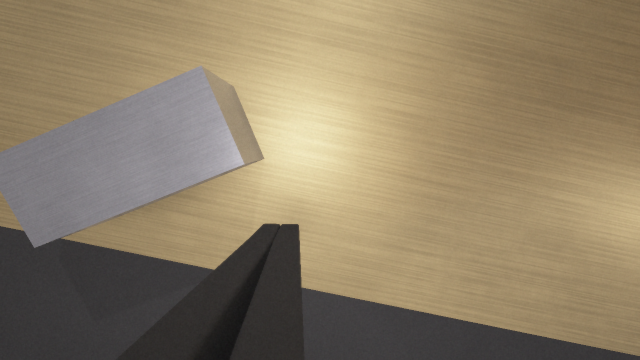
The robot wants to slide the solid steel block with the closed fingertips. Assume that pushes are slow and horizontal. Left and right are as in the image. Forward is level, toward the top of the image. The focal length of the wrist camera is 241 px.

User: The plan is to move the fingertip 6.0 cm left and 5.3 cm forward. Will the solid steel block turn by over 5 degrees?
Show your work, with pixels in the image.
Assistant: The push goes from (281, 247) to (135, 126).
In the image, it goes mostly left.
The center of mass is at (144, 159). Projected to the push's height, it's at (127, 160).
The push's line passes above the center of mass.
Pushing left, above the center of mass, turns it counterclockwise.
Answer: Yes

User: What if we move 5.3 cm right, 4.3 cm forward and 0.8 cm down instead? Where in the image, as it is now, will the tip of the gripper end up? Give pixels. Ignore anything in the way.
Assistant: (398, 151)

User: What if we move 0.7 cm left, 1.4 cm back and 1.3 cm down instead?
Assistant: (273, 261)
